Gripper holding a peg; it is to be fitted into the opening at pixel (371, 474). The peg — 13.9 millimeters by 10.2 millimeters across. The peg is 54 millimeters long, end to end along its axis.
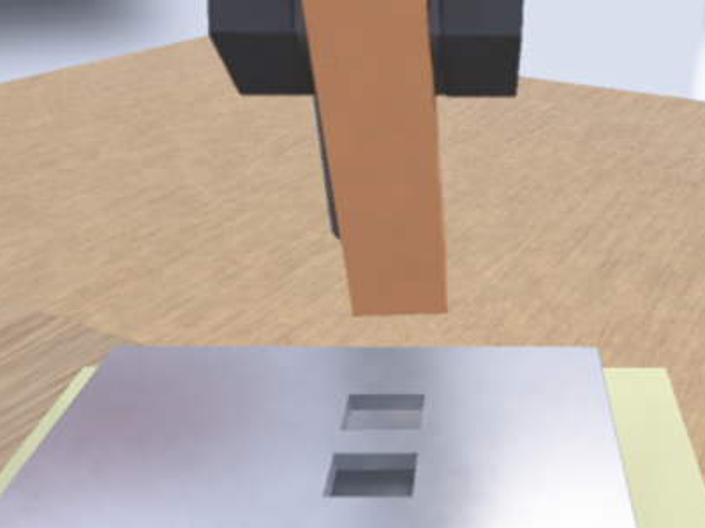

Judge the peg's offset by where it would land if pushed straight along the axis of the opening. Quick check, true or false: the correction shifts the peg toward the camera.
False
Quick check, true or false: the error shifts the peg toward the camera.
True
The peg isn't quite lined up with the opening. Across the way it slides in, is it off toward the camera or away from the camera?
toward
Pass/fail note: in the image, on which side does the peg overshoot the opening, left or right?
Right
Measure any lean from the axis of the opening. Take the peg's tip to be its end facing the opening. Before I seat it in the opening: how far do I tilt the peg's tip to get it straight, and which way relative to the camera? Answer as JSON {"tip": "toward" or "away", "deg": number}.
{"tip": "toward", "deg": 2}
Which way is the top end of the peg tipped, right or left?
It's tipped left.
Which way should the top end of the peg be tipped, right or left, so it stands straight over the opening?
It should be tipped right.
